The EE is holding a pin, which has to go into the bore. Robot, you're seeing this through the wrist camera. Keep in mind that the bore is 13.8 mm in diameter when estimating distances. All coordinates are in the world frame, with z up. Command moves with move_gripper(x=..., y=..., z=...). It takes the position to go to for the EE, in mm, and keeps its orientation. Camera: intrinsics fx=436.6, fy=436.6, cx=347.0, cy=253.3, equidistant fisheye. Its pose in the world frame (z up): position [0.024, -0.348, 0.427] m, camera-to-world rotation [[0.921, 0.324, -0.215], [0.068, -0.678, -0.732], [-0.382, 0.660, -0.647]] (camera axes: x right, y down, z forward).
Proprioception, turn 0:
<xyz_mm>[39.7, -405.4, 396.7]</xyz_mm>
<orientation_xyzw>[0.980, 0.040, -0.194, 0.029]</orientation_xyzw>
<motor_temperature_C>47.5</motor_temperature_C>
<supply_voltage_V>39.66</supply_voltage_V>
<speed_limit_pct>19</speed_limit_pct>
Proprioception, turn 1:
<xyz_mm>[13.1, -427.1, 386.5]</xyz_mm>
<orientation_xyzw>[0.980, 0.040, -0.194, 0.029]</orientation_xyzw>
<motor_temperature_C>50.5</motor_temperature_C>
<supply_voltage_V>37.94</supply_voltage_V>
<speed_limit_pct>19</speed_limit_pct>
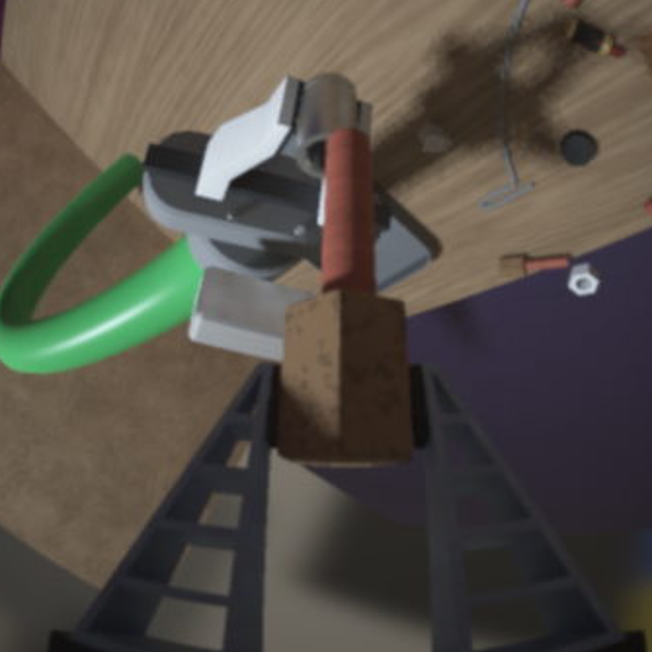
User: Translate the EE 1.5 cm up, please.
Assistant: move_gripper(x=13.1, y=-427.1, z=401.5)

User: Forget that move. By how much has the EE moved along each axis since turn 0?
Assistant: [-26.6, -21.7, -10.2]

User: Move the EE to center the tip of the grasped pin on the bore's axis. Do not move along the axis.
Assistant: move_gripper(x=7.2, y=-442.3, z=386.1)
